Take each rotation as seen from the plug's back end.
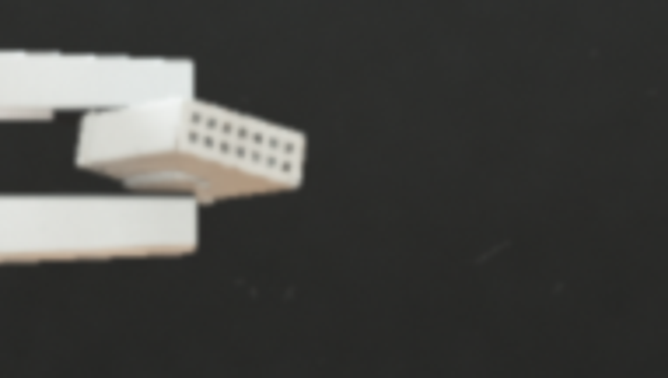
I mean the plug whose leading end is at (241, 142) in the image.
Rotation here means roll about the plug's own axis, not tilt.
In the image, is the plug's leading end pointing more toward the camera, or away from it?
toward

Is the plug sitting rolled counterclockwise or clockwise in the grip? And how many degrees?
counterclockwise, 11°
